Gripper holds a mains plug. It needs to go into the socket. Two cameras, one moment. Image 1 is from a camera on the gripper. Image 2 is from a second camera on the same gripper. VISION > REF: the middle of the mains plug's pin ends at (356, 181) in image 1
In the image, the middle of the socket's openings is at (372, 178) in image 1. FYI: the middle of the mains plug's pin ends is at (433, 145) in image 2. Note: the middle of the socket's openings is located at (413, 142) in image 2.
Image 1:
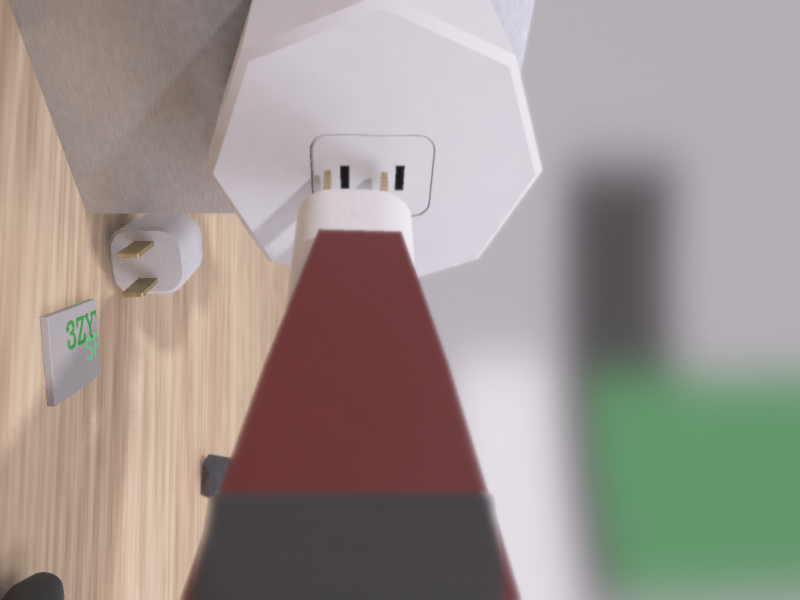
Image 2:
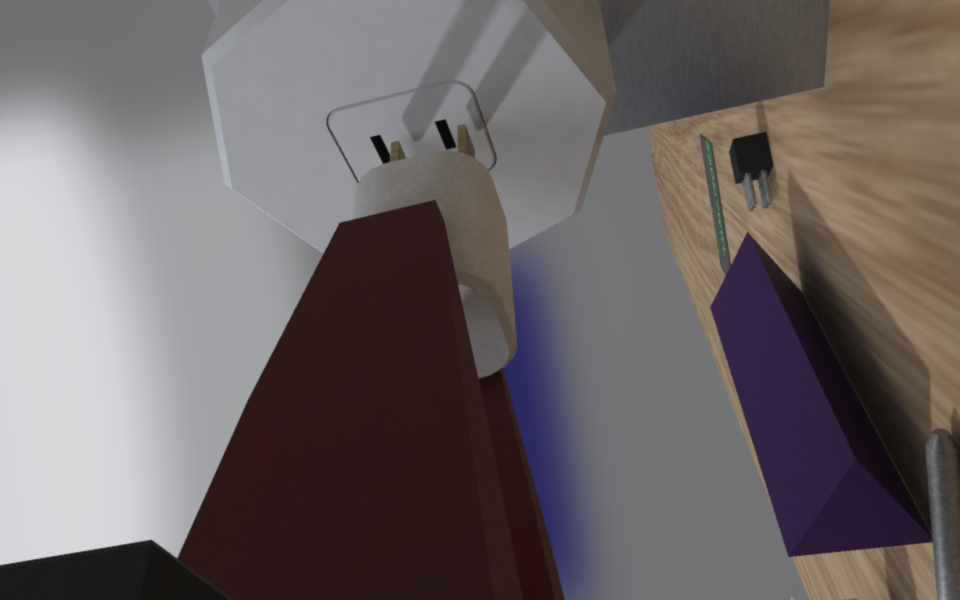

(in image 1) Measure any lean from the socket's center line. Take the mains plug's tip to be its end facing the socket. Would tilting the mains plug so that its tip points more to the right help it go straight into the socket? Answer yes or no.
no
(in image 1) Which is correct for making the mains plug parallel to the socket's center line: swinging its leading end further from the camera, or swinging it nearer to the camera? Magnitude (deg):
3 degrees further
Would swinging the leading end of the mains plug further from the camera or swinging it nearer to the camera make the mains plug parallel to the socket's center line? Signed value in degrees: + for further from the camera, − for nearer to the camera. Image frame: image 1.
3
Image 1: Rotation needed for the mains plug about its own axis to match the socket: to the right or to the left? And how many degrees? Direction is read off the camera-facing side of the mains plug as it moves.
0 degrees
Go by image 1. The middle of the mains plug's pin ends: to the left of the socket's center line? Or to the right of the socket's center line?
left
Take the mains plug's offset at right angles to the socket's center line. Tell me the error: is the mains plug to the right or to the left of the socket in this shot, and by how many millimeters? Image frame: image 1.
To the left, 3.8 millimeters
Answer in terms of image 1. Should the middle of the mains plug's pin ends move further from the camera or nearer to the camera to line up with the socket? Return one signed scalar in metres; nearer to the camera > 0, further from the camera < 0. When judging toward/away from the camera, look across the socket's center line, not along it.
-0.0006
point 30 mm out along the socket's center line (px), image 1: (378, 264)
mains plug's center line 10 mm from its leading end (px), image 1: (355, 209)
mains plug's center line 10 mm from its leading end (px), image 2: (432, 179)
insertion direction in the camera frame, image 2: [0.00, -0.78, 0.63]
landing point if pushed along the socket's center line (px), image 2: (433, 139)
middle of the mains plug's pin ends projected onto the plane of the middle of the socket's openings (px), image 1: (355, 176)
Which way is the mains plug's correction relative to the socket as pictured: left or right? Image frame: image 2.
Left
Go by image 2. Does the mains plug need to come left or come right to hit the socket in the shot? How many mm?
Left, 3.7 mm
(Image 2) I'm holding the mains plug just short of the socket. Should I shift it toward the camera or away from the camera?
I should shift it away from the camera.
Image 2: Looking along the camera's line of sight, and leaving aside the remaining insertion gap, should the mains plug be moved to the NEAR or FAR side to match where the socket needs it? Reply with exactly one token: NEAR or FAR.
FAR
